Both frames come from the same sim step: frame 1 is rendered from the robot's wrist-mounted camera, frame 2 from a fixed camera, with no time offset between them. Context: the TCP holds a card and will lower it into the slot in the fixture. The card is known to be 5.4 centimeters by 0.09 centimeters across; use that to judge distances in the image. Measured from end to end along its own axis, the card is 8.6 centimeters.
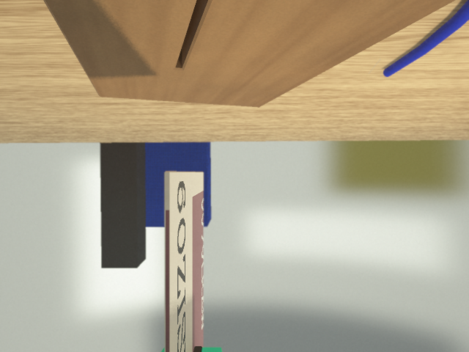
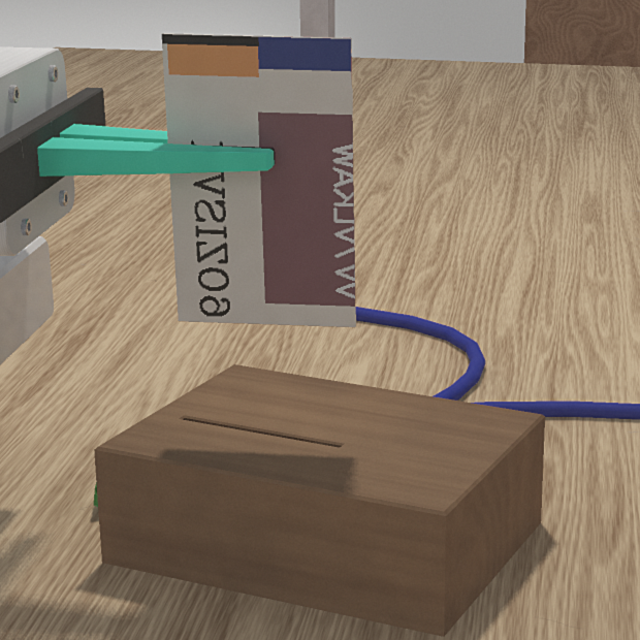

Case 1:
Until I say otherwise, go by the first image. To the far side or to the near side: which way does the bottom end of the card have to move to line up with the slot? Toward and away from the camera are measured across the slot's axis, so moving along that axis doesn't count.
Near side
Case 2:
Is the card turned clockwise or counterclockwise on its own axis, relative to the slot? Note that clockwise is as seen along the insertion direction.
Counterclockwise
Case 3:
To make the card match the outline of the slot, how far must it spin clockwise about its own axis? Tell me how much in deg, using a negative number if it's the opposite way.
17.8
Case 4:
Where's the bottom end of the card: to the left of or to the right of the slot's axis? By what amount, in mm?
Left, 1 mm
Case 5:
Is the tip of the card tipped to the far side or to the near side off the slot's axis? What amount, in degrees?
Far side, 0.4°
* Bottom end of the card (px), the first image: (190, 171)
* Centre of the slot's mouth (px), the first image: (191, 32)
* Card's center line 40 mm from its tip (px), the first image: (190, 321)
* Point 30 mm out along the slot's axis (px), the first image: (192, 150)
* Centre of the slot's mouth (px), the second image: (260, 431)
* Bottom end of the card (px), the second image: (267, 324)
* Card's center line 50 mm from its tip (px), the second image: (260, 161)
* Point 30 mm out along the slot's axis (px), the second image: (257, 339)
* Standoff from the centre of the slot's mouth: 35 mm
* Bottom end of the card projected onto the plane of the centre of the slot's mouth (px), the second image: (270, 432)
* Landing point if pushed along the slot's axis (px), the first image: (189, 38)
